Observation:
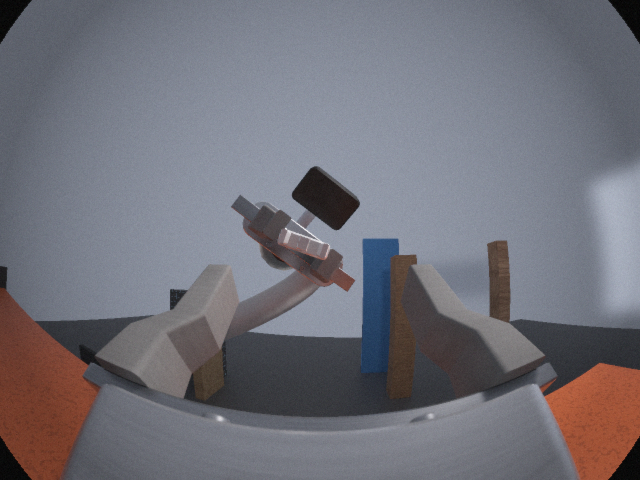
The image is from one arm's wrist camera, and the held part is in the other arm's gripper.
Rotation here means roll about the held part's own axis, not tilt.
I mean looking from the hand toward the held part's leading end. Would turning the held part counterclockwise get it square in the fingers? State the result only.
Yes
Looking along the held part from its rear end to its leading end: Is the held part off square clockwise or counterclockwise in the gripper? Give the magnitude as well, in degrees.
17° clockwise
